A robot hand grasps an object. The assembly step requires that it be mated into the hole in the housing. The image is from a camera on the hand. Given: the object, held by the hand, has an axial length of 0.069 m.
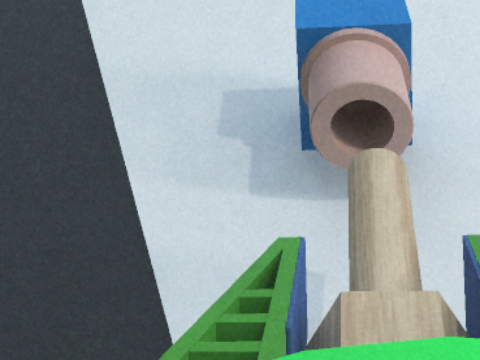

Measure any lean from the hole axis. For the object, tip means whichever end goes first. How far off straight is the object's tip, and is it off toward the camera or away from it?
4°, away from the camera
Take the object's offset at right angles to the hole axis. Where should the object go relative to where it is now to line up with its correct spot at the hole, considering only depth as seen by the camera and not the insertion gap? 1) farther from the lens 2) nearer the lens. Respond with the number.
1
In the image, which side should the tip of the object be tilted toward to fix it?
Left
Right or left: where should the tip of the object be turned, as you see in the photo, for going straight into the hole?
left
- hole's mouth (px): (362,127)
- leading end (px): (377,174)
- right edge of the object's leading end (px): (406,171)
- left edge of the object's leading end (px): (348,177)
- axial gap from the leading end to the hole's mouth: 27.7 mm
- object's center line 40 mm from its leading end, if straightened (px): (402,334)
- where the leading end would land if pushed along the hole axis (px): (366,99)
